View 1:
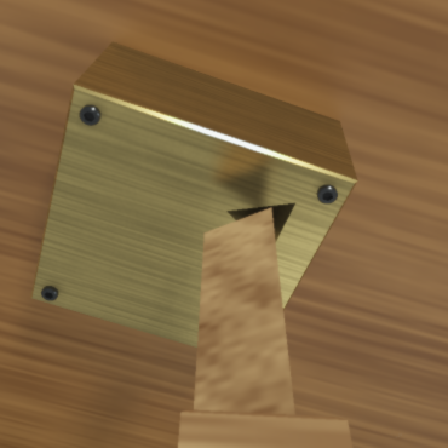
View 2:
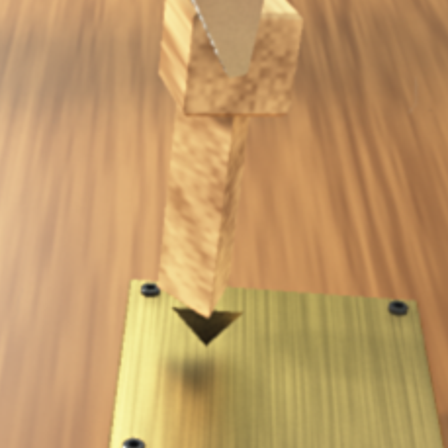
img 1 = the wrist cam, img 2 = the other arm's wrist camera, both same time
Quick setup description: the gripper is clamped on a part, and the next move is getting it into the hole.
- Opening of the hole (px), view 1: (264, 223)
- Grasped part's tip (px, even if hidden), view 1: (246, 232)
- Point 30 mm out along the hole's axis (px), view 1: (263, 312)
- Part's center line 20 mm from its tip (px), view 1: (249, 299)
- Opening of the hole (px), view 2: (206, 321)
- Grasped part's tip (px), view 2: (197, 299)
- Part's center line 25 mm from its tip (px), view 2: (209, 201)
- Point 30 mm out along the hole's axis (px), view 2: (216, 212)
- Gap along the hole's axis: 9.9 mm
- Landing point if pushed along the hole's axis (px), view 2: (194, 334)
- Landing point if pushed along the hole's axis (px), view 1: (247, 208)
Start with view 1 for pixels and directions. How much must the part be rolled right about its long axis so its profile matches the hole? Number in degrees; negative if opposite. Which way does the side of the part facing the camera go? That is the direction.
15
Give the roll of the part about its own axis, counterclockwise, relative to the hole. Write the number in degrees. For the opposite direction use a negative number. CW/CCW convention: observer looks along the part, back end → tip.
15
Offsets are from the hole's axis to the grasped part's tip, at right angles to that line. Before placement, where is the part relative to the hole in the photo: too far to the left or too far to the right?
It's too far to the left.
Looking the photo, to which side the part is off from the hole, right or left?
Left
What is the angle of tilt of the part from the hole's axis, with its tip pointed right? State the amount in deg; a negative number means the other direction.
-4
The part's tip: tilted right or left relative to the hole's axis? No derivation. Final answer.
Left
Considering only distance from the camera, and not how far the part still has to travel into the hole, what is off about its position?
It is too close to the camera
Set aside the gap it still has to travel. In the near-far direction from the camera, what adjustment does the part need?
Move it farther from the camera.
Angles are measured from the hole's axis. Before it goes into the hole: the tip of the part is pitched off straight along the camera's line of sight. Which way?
Toward the lens
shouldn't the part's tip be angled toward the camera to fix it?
no
